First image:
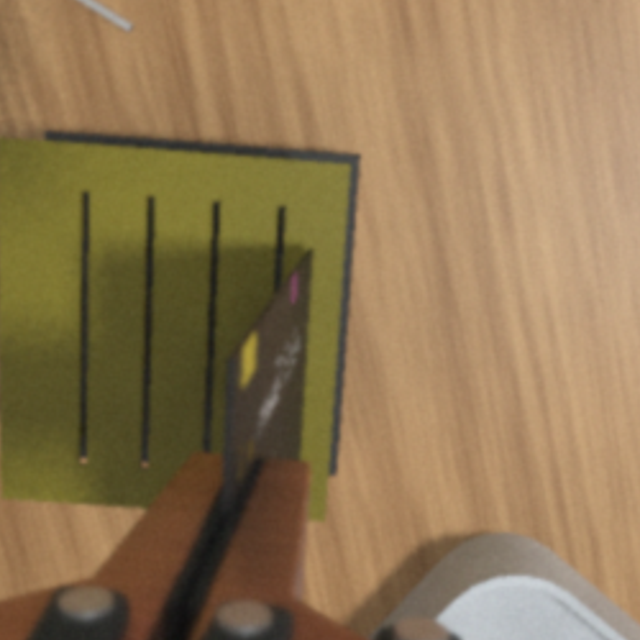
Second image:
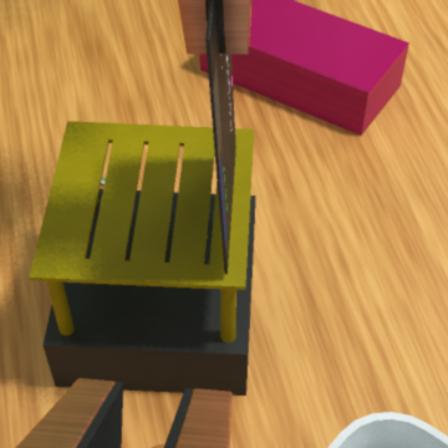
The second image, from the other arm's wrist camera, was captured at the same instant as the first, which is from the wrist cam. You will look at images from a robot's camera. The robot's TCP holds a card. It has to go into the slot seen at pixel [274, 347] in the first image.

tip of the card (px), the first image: (303, 385)
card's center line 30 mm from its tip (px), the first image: (283, 434)
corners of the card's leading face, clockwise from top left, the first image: (308, 254), (313, 255), (298, 507), (293, 507)
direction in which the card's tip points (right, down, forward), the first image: [0.05, -0.28, 0.96]
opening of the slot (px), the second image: (212, 200)
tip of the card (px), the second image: (230, 208)
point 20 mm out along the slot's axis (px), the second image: (211, 155)
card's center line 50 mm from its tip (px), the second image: (222, 85)
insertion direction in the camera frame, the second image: [-0.02, 0.58, 0.81]
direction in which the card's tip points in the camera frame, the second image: [0.03, 0.55, 0.84]
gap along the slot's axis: 3.8 mm
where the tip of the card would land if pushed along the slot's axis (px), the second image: (230, 216)
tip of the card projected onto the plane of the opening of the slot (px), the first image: (304, 381)
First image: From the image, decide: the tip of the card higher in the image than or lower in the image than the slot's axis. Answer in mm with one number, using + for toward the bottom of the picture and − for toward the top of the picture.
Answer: 7.0
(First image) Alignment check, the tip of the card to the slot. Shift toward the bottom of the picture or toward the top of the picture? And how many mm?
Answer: up, 7.0 mm
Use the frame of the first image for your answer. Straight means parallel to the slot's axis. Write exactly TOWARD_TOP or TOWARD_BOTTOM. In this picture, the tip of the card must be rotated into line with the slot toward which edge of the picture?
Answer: TOWARD_BOTTOM
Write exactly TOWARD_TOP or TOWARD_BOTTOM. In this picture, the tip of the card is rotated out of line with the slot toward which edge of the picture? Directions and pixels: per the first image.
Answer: TOWARD_TOP
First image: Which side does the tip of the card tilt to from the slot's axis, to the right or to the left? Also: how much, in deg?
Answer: right, 2.8°
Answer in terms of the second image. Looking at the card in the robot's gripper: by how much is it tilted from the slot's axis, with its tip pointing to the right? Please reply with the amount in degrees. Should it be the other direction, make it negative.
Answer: 2.8
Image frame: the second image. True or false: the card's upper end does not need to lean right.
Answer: false
